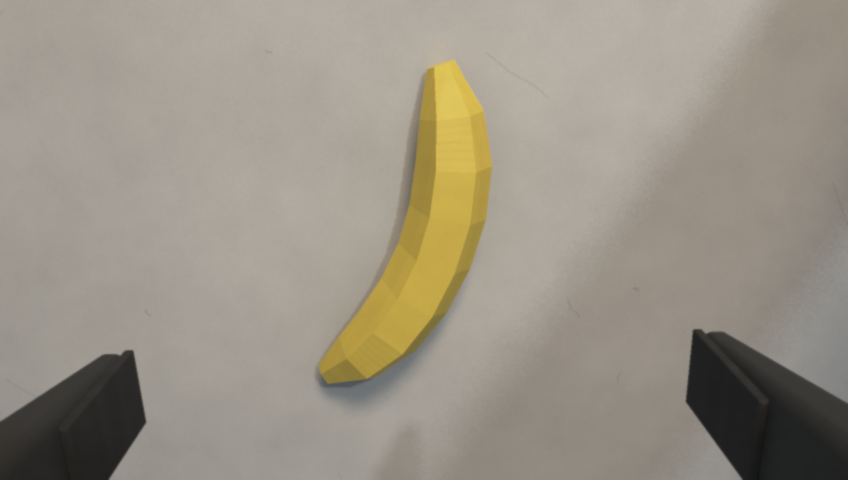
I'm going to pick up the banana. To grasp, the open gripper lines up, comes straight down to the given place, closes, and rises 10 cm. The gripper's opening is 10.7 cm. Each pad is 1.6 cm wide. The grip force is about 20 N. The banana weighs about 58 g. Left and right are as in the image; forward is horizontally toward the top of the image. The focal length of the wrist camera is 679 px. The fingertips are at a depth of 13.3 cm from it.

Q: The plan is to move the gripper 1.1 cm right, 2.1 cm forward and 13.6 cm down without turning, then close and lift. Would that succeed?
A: Yes.
